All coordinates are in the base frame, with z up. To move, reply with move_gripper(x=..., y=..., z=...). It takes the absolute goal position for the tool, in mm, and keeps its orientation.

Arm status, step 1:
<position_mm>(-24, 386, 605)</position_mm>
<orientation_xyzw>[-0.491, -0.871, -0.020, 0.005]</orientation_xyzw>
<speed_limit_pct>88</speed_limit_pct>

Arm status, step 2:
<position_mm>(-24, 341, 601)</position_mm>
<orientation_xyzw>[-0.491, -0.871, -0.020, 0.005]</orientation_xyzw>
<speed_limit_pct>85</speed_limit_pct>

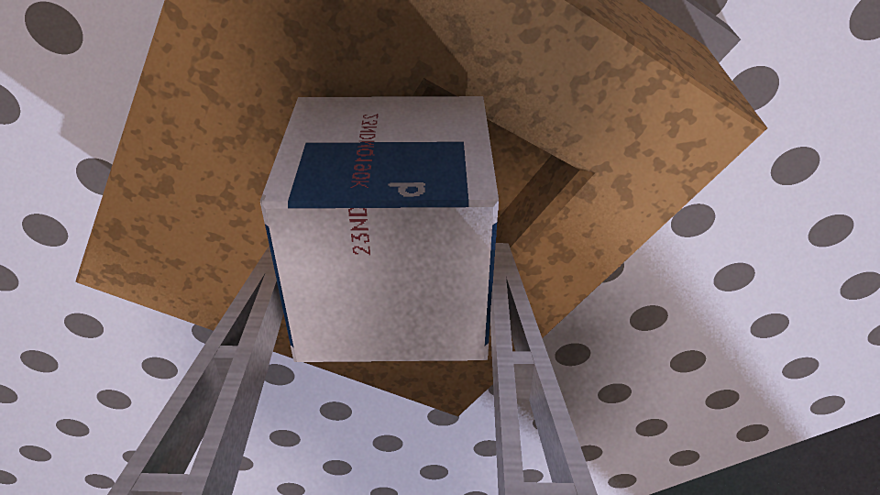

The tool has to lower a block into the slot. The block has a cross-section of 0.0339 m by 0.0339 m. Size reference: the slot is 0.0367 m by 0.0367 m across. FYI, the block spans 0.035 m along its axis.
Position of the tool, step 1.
(-24, 386, 605)

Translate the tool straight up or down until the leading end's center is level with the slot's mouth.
move_gripper(x=-24, y=341, z=599)
